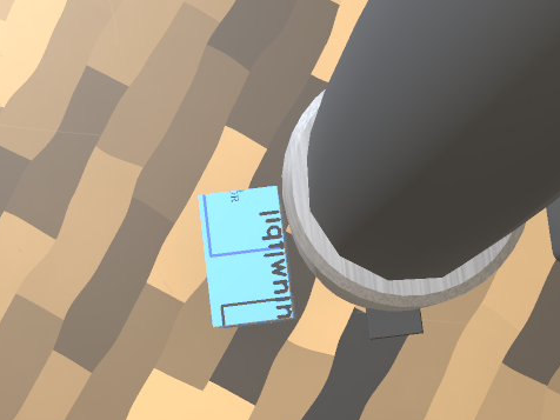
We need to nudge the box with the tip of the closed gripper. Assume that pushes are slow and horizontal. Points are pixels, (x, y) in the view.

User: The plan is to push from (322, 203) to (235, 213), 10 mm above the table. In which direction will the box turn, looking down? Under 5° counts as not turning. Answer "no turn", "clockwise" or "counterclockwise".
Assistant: counterclockwise
